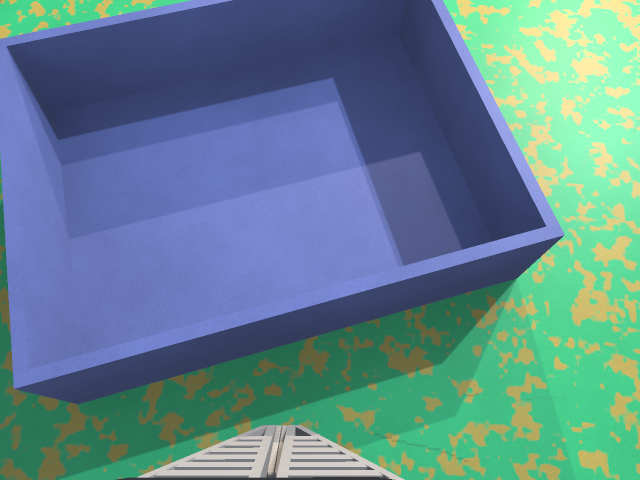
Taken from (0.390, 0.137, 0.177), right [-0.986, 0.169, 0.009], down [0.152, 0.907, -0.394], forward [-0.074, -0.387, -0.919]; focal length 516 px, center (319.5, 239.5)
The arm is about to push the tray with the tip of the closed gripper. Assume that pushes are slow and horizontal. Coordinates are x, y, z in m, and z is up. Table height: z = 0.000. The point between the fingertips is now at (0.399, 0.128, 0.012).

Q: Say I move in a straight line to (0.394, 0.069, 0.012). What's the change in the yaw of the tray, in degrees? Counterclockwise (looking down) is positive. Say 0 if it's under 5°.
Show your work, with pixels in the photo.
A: The push goes from (281, 433) to (270, 250).
In the photo, it goes mostly up.
The center of mass is at (263, 171).
The push's line passes through the center of mass.
Pushing up, through the center of mass, slides it with almost no turn.
Answer: 0
